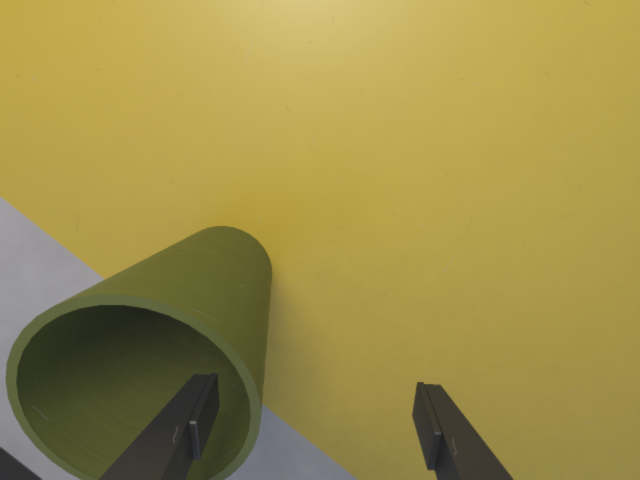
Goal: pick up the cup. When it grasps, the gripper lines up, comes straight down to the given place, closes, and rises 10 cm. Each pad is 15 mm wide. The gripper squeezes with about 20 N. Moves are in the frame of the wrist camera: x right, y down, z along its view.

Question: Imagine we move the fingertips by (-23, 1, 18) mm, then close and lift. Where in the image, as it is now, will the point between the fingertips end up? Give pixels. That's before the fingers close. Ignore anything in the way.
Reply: (258, 377)

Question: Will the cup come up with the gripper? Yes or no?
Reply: Yes
